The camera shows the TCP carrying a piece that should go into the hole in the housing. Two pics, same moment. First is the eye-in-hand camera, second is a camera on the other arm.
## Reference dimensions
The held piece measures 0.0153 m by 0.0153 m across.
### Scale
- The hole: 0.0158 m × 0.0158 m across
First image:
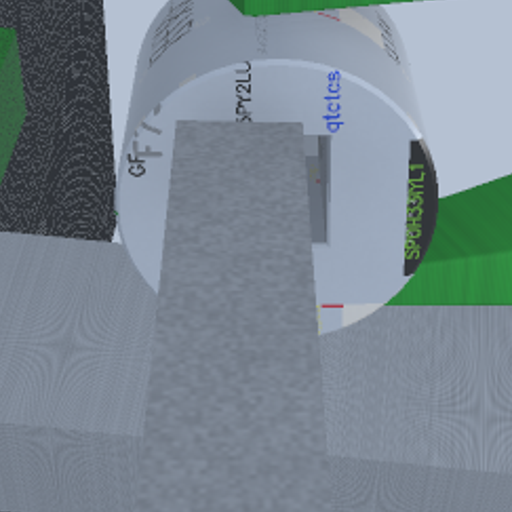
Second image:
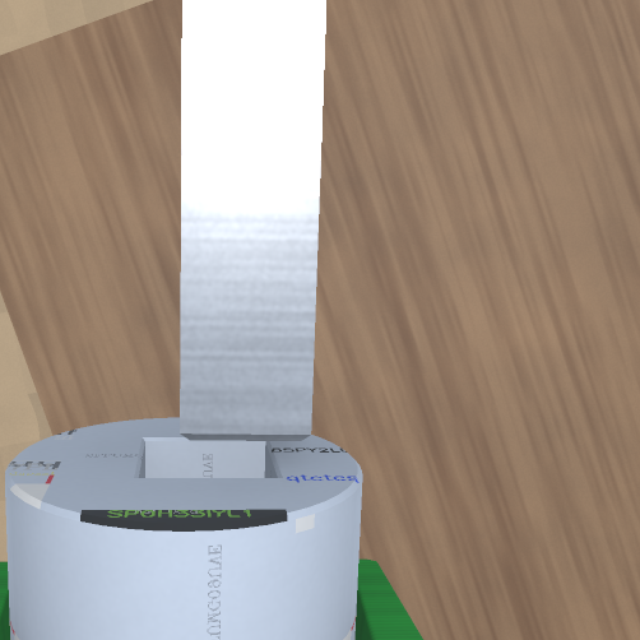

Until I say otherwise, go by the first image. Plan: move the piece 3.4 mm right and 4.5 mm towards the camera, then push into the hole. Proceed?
Not yet. That move goes the wrong way. Move the piece 3.4 mm right and 4.5 mm away from the camera. Then guide it straight in.

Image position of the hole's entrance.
[265, 193]

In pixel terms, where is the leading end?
[238, 172]

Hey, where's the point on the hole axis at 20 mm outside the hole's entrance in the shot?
[267, 277]

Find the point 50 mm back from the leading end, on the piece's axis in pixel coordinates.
[235, 426]

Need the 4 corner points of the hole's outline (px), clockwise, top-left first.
[201, 138], [328, 137], [326, 245], [205, 246]

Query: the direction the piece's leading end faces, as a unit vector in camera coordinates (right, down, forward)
[-0.05, -0.51, 0.86]

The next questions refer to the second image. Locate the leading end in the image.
[243, 426]

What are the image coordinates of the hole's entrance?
[207, 456]

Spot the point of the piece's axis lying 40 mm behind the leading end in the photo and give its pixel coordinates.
[249, 94]

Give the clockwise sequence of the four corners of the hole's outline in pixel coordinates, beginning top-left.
[145, 438], [265, 438], [278, 476], [138, 476]

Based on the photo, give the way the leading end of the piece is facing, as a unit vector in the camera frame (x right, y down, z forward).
[-0.02, 0.98, 0.18]

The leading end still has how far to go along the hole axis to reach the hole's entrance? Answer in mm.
2.9 mm

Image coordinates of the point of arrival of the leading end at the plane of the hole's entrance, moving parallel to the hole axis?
[242, 448]

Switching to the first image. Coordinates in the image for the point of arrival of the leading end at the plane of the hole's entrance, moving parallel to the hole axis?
[239, 162]

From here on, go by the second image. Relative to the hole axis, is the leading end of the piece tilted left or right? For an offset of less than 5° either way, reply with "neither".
neither

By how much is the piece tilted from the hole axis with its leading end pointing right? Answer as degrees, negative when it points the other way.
0
